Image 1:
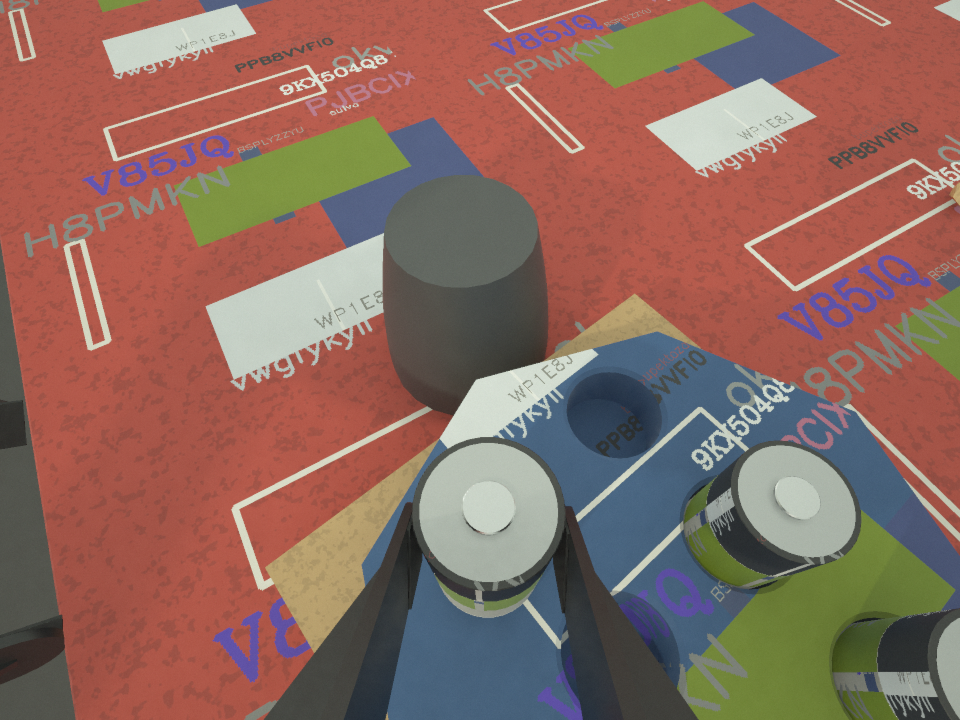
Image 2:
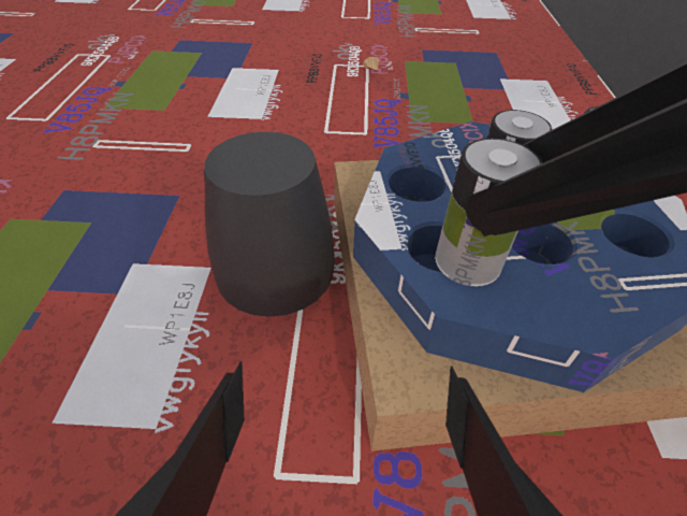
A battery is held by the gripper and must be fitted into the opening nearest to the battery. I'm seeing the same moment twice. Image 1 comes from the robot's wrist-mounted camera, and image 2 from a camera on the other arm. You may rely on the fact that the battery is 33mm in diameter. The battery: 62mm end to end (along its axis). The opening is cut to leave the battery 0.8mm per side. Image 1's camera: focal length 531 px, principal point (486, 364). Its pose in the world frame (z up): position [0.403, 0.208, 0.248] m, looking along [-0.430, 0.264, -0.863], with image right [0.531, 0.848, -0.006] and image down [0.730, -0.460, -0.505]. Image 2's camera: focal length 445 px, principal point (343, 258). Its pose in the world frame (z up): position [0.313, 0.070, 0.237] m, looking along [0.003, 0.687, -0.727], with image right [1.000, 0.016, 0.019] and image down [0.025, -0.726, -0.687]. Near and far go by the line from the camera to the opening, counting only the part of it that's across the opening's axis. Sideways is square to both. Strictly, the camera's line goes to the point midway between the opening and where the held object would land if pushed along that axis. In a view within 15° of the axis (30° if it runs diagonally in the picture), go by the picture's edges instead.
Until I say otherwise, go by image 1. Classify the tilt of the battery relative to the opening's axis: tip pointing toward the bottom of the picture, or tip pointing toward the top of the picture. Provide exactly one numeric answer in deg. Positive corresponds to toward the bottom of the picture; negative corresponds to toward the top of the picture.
0
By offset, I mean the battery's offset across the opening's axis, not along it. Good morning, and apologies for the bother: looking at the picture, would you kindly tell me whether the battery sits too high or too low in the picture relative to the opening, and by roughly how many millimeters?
Too low, by 16.6 mm
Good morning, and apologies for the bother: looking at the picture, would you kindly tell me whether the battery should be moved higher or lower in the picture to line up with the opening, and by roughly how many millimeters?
Higher, by 16.6 mm
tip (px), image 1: (487, 559)
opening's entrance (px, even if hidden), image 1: (499, 507)
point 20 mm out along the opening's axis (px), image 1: (500, 489)
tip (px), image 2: (467, 261)
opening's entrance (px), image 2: (440, 245)
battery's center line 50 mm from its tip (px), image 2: (495, 181)
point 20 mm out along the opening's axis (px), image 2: (447, 216)
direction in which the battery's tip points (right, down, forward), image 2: [-0.03, 0.69, 0.72]
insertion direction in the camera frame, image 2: [-0.02, 0.69, 0.73]
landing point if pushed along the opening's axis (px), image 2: (467, 262)
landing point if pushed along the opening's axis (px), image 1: (487, 560)
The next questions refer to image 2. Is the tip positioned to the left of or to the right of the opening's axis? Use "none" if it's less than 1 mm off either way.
right
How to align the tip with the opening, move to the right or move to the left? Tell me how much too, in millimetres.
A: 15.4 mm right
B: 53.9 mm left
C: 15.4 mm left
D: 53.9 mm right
C
